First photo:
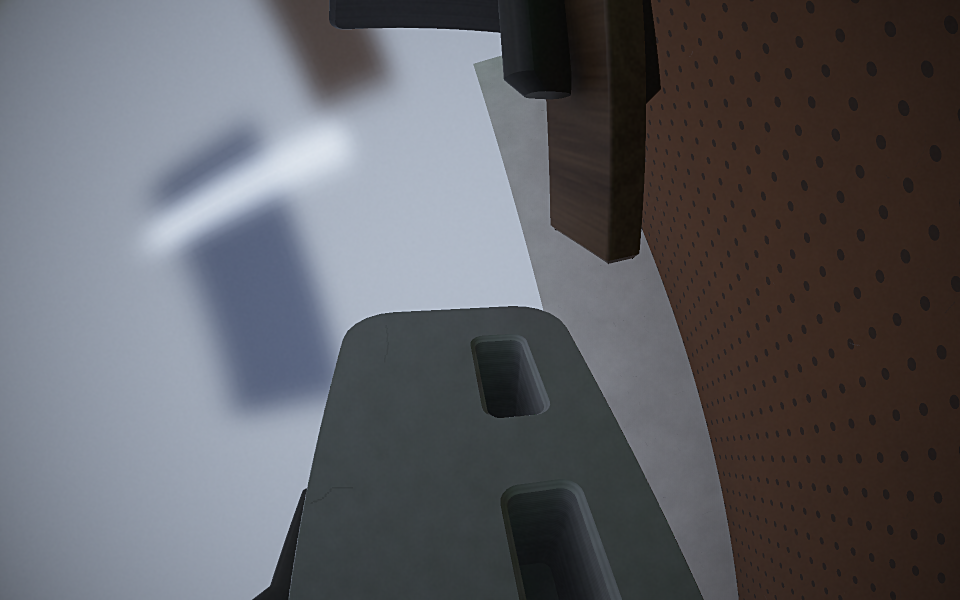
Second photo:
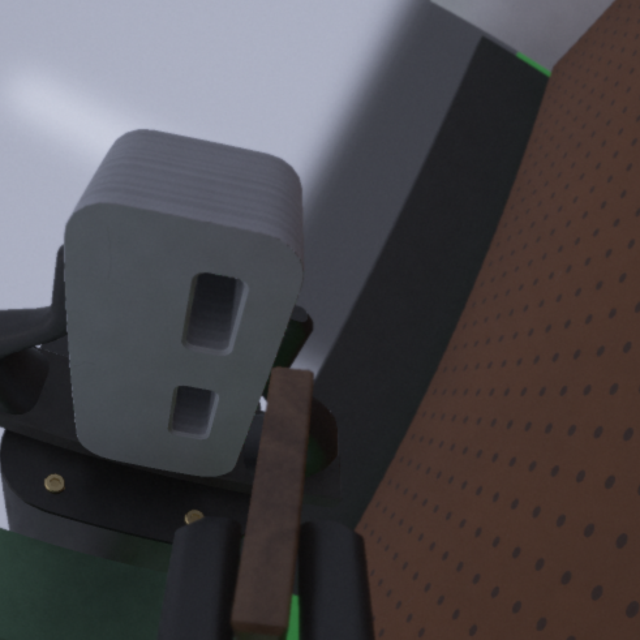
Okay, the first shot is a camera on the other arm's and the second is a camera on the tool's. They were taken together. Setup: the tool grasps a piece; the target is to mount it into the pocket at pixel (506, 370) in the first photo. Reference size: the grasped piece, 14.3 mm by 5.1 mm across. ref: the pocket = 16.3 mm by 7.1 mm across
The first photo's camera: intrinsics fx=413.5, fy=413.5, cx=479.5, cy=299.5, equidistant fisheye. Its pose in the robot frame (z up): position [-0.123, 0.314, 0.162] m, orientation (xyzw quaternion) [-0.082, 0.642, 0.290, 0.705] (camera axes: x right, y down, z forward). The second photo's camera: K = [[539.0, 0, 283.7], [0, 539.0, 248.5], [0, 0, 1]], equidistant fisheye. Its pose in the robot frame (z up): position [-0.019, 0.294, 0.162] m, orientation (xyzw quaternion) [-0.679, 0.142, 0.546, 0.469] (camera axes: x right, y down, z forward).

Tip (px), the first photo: (591, 243)
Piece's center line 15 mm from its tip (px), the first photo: (592, 127)
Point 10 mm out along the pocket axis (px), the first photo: (510, 305)
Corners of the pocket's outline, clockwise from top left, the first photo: (474, 338), (520, 335), (547, 409), (489, 414)
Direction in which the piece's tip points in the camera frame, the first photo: [0.08, 0.87, 0.49]
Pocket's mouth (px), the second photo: (213, 317)
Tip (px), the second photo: (291, 399)
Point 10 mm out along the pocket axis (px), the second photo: (205, 367)
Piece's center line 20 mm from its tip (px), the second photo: (273, 542)
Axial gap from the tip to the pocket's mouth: 16.3 mm
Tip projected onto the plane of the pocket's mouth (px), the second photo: (291, 311)
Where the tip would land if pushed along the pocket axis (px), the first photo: (576, 346)

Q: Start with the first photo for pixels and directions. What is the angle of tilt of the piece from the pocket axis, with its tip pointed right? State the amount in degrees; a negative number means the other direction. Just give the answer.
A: +5

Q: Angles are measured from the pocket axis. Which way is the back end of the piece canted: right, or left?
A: It's canted left.

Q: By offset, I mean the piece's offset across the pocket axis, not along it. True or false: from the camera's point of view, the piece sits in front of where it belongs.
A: False

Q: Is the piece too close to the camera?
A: No.

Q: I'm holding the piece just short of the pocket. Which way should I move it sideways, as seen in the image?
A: Left.

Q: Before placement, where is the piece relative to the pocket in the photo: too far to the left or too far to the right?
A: It's too far to the right.

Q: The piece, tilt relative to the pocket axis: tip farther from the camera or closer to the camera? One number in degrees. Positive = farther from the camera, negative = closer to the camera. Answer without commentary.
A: +2

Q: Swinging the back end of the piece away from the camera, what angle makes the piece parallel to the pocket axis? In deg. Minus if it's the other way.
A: +2

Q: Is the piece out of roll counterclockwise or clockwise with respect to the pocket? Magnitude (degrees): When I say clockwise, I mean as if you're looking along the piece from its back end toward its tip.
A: 12° counterclockwise

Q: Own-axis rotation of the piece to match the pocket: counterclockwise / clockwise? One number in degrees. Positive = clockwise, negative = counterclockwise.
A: +12

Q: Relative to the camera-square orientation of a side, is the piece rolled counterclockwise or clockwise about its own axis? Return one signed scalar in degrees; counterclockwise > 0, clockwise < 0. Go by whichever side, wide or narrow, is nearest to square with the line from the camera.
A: +34

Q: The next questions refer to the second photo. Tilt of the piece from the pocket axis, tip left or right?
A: Right

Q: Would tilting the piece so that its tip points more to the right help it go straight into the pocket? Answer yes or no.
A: no
